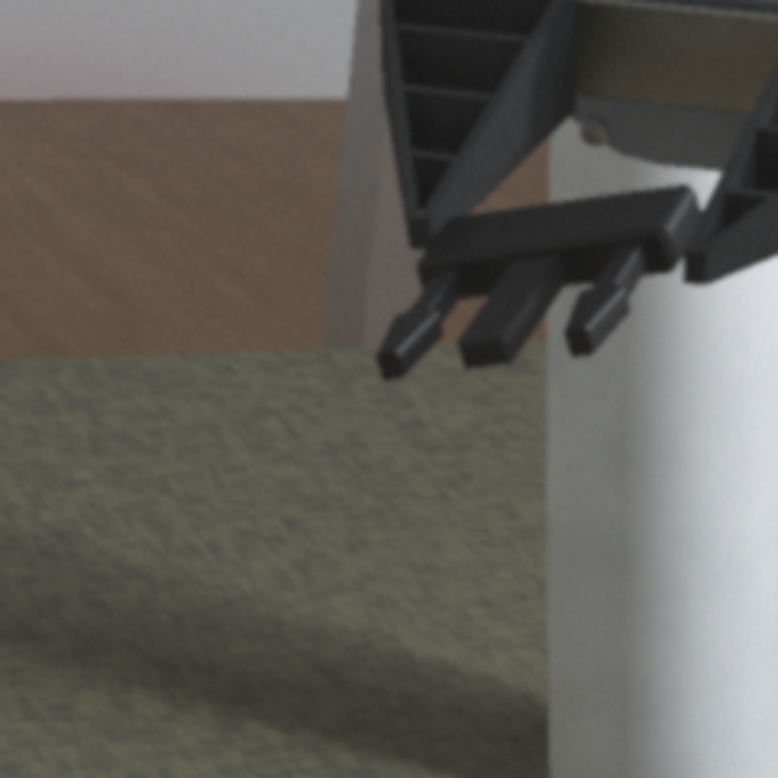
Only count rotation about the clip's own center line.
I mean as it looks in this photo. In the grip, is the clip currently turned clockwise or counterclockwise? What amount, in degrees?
counterclockwise, 15°
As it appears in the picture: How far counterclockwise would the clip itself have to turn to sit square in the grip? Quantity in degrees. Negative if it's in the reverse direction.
-15
